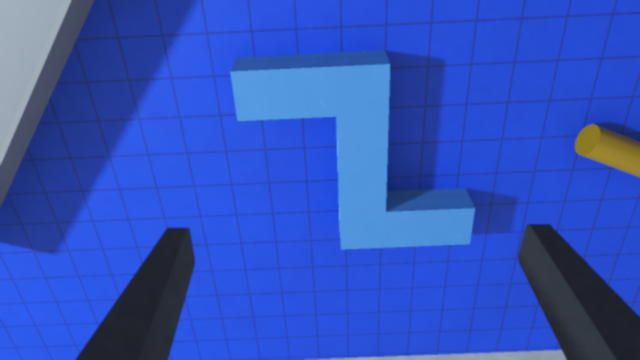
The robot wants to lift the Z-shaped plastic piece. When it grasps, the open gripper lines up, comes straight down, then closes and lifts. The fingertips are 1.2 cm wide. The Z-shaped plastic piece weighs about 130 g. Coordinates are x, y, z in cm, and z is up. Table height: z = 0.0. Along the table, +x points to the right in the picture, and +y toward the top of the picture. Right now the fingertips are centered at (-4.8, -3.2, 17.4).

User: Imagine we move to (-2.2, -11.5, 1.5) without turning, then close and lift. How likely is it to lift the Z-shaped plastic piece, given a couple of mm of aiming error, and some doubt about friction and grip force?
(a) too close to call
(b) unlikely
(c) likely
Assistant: c

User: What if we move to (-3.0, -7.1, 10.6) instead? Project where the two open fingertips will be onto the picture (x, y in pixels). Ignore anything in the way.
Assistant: (284, 212) and (487, 210)

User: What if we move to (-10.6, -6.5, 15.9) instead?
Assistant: (29, 299) and (298, 296)

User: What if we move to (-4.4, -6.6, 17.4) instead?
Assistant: (223, 335) and (511, 332)

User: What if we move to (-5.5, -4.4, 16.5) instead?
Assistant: (179, 257) and (477, 254)
